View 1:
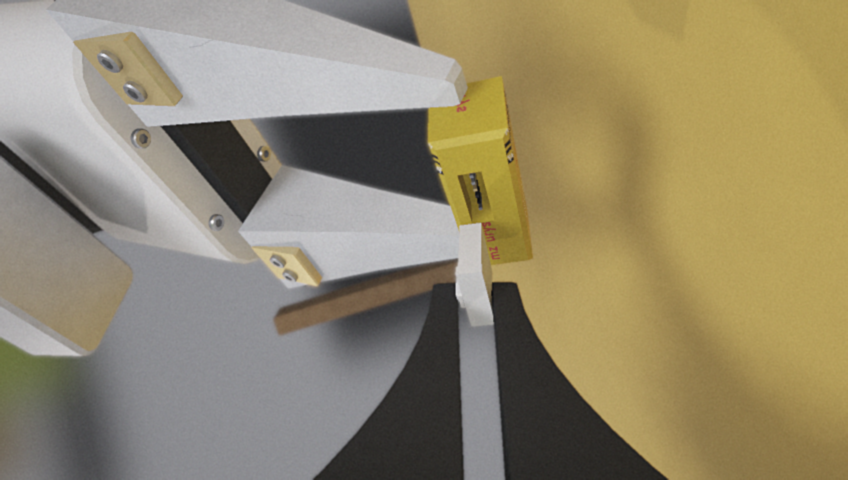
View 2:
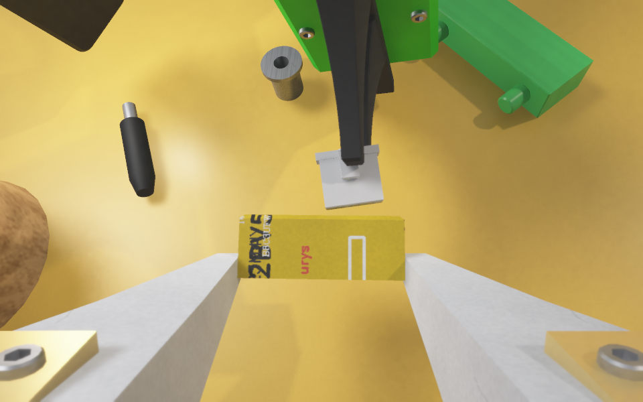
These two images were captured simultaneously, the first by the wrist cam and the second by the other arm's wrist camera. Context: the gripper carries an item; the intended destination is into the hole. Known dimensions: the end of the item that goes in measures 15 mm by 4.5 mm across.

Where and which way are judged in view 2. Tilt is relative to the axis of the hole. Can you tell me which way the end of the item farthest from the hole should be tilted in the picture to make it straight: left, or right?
Right
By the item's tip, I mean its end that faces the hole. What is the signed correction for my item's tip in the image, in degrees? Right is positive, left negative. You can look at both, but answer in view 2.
-8°
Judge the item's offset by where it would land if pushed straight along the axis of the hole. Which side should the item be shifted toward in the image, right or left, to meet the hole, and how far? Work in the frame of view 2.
Left, 12.7 mm
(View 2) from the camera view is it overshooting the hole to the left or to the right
to the right
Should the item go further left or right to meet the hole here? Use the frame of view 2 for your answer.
left
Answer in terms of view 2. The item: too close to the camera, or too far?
Too close
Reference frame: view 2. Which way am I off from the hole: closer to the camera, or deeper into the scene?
Closer to the camera.
